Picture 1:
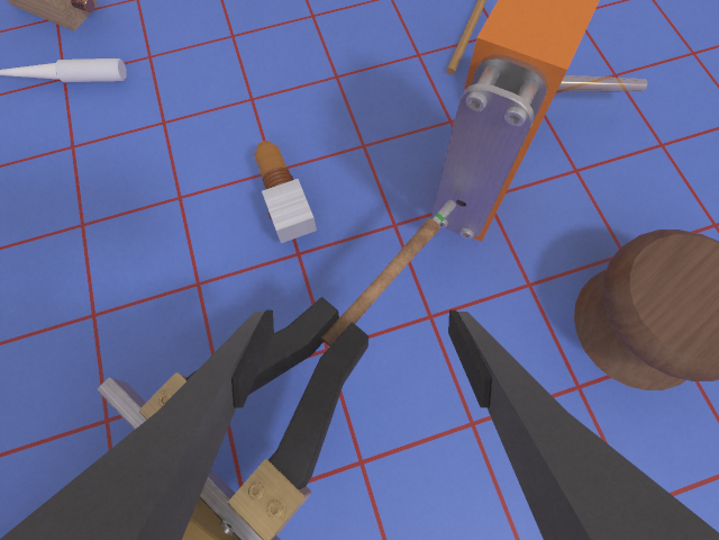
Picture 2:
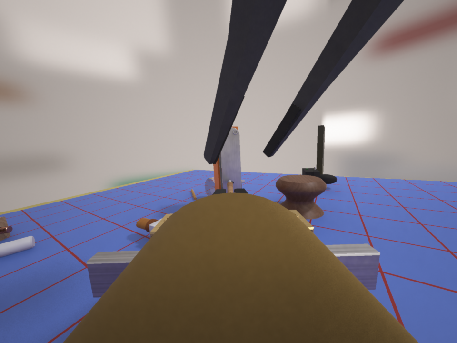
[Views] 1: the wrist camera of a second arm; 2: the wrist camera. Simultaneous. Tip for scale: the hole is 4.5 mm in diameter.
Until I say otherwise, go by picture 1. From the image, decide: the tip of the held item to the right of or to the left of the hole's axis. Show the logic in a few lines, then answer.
Tip at (452, 203), hole at (461, 203)
Gap along the axis ≈ 3.1 mm
Pushed straight in, it lands at (455, 197)
Its miss has a component of 7.9 px to the left
Scale that way ≈ 2.41 px/mm
Offset = 7.9 / 2.41 = 3.3 mm
Answer: left
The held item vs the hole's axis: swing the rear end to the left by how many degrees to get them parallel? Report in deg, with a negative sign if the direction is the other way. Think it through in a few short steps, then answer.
Tip at (452, 203)
50 mm back along its center line: (374, 290)
If it were straight, that would be at (400, 306)
The difference has a component of 30.0 px to the left
At about 2.61 px/mm, that's 30.0 / 2.61 = 11.5 mm
Its rear end leans asin(11.5 / 50) = 13° that way, so its tip points to the right
Answer: -13
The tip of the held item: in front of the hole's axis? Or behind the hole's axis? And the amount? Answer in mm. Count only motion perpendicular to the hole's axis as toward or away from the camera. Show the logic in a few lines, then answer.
Picture 1: tip at (452, 203), hole at (461, 203)
Picture 2: tip at (229, 181), hole at (231, 182)
Let g be the gap along the axis, d the offset away from picture 1's camera, and s the offset to the right in picture 1
s ≈ -3.3 mm
In picture 1 it looks 1.5 mm out along the axis: 0.86 g + 0.51 d = 1.5
In picture 2 it looks 0.5 mm across the axis (down is positive): 0.75 d - 0.66 s = 0.5
Solving: g = 3.1 mm, d = -2.2 mm
Answer: 2.2 mm in front
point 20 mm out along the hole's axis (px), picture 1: (441, 241)
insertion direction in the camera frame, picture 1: [0.46, -0.83, 0.32]
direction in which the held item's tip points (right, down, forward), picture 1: [0.65, -0.71, 0.28]
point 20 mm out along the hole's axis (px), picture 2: (236, 186)
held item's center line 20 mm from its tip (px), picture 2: (230, 185)
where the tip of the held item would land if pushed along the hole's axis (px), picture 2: (229, 181)
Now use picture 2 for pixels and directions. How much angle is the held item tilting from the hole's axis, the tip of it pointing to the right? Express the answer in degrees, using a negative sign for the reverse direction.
13
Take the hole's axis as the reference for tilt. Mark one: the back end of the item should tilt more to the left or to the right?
right
